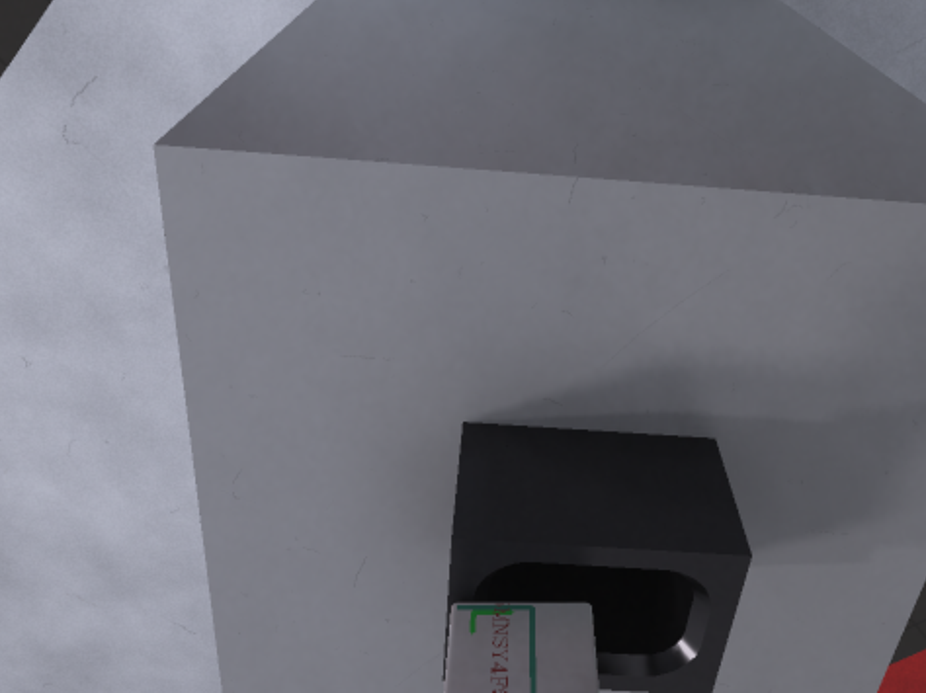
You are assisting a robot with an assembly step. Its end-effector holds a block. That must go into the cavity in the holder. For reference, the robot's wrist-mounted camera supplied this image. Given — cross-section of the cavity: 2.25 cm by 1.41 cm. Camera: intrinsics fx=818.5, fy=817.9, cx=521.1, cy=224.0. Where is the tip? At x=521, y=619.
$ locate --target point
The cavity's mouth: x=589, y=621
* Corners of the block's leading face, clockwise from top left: x=457, y=601, x=586, y=601, x=584, y=636, x=458, y=636
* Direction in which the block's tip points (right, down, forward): [0.00, -0.45, 0.89]
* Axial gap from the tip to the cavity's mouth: 0.2 mm
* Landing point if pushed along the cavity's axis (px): x=521, y=618
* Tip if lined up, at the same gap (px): x=589, y=623

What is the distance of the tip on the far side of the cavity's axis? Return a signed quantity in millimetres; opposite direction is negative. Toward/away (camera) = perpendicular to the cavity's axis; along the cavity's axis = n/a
-1.0

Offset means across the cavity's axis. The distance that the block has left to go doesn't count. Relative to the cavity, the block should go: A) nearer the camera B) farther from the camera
B

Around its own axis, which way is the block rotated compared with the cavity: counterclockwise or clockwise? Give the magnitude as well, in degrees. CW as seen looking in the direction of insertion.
Counterclockwise, 5°

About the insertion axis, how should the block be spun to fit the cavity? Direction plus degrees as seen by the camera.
CW 5°

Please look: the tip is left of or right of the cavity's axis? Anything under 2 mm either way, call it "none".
Left

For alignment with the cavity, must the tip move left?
No

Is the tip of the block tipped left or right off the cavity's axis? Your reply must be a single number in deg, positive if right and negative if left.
0
